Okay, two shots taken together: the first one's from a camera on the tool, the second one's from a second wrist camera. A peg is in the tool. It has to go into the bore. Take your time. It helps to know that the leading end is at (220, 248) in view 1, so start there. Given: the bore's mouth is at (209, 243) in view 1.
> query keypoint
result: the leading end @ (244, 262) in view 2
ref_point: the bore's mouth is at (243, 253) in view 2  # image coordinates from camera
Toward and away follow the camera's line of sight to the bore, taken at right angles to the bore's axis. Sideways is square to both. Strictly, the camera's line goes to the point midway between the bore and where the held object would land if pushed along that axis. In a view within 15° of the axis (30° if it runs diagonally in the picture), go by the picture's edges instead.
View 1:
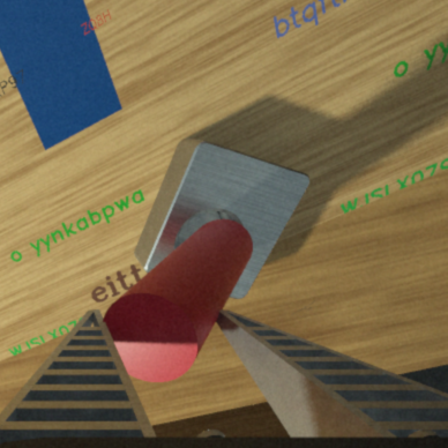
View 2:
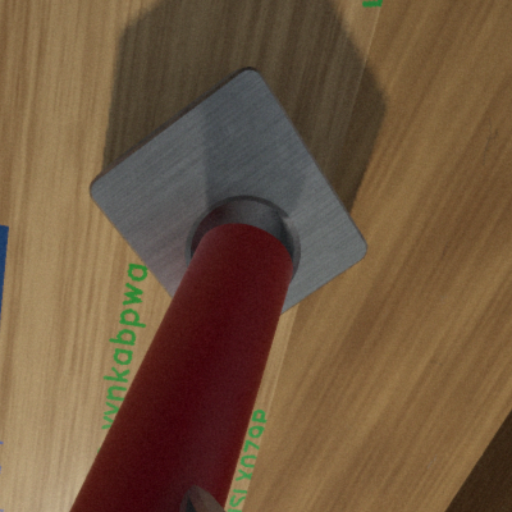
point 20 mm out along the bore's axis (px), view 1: (223, 254)
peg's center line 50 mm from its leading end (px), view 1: (198, 275)
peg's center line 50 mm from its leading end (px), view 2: (197, 384)
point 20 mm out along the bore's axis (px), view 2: (250, 270)
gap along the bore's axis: 15.4 mm
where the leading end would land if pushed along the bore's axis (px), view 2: (239, 250)
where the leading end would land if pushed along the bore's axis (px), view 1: (209, 240)
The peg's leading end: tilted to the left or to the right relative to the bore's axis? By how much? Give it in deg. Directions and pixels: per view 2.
right, 28°
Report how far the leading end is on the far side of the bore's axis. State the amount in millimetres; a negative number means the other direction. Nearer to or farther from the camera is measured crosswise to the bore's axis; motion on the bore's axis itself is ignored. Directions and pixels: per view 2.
-1.7
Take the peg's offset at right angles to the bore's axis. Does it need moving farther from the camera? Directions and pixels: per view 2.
Yes.
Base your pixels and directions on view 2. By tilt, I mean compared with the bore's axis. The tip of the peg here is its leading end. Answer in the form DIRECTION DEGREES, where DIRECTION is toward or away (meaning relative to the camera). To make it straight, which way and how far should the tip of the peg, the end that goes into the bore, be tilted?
away 17
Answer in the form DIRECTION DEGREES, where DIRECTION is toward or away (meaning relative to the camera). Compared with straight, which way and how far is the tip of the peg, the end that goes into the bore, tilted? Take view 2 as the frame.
toward 17
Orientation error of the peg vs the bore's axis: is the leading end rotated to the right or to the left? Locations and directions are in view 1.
right
